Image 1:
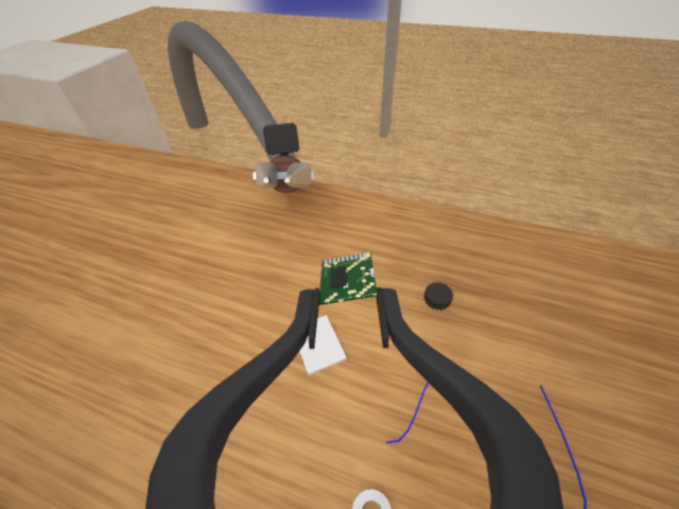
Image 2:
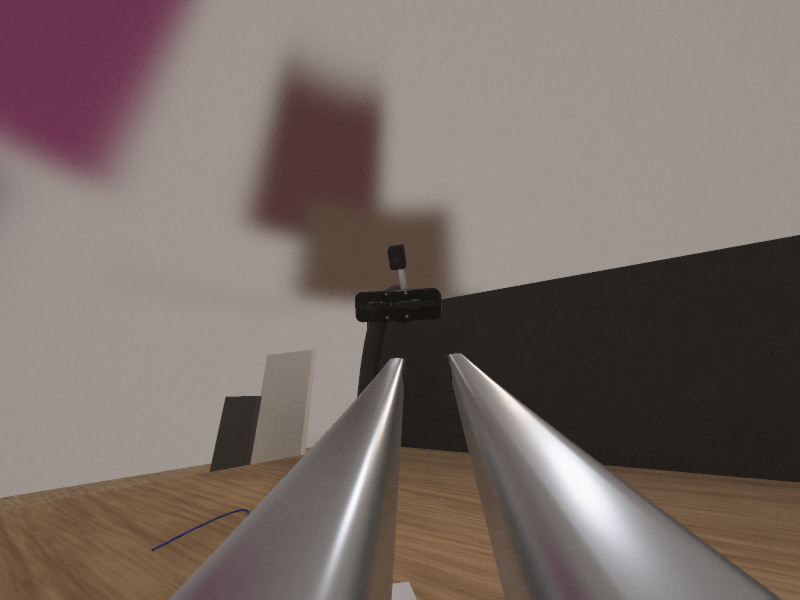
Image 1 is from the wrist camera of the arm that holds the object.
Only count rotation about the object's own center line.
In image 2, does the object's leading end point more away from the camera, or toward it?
toward
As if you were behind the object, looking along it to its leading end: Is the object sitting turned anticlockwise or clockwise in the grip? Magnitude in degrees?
anticlockwise, 9.9 deg
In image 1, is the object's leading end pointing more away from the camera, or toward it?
away
